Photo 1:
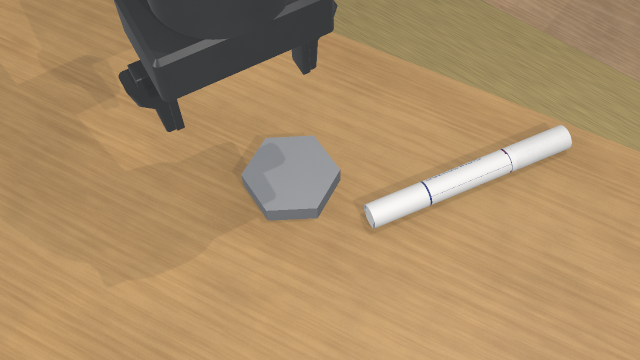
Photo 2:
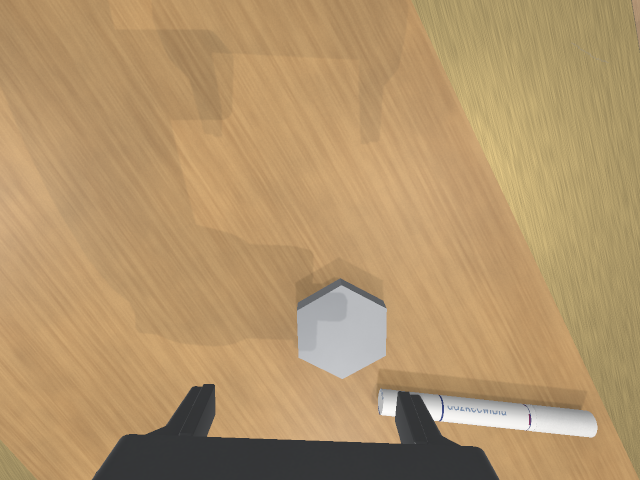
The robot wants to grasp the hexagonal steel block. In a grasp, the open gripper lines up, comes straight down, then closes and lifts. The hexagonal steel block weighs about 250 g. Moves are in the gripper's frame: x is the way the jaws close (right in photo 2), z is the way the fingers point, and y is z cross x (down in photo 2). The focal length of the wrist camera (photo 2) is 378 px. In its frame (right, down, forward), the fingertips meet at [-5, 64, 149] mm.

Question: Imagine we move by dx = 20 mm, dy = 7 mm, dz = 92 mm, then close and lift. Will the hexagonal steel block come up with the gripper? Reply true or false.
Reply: true

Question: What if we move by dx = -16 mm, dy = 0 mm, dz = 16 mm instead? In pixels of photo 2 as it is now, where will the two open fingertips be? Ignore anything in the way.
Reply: [189, 373] and [352, 380]
